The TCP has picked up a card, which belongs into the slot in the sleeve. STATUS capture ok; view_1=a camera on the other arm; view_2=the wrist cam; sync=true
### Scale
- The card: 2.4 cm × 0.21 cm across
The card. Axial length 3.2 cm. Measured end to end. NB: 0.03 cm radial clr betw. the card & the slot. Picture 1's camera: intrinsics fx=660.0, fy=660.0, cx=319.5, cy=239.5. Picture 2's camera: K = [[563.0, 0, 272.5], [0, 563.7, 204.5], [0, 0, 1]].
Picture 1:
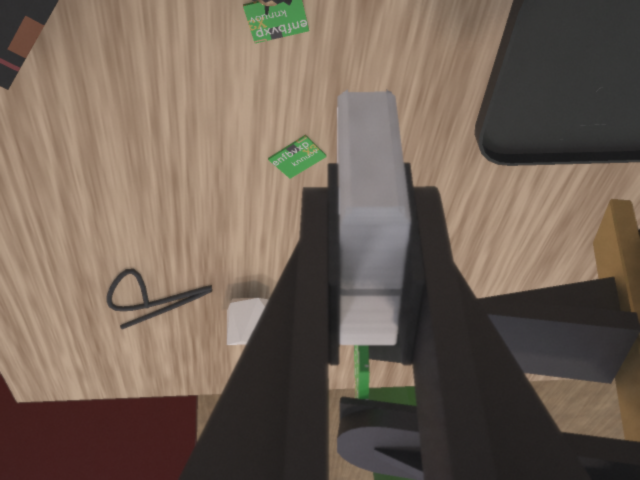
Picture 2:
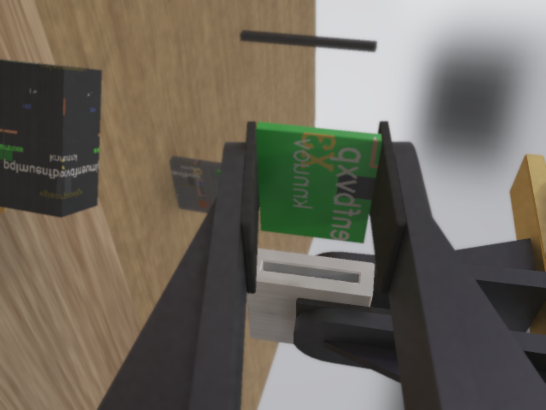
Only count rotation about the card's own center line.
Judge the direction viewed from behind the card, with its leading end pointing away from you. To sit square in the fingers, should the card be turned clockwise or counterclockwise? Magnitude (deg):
Counterclockwise, 9 deg
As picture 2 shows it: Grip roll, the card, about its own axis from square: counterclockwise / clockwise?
Clockwise
